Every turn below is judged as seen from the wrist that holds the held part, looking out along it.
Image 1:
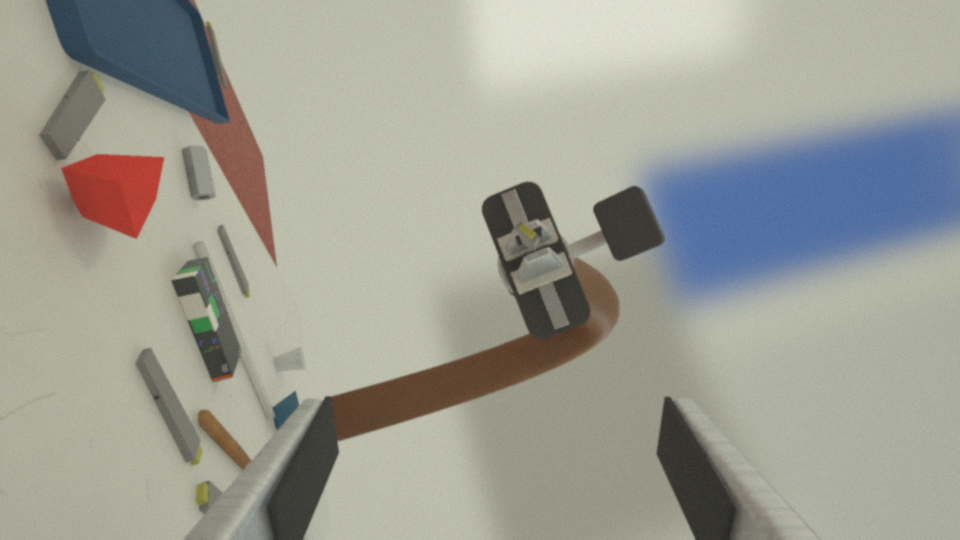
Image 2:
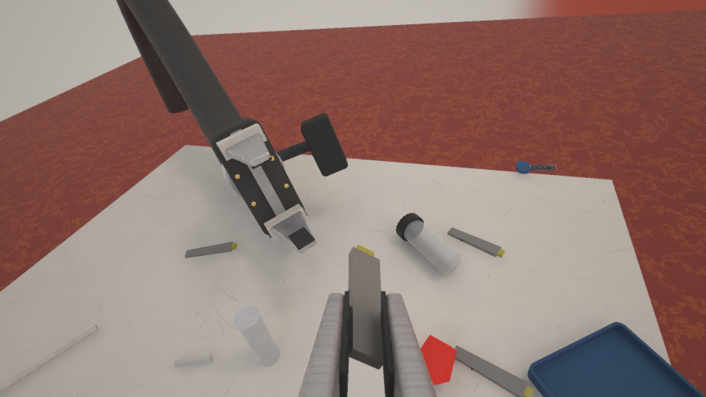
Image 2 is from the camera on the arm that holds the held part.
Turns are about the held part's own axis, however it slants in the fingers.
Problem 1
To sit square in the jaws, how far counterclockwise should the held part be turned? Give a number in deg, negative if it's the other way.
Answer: 29
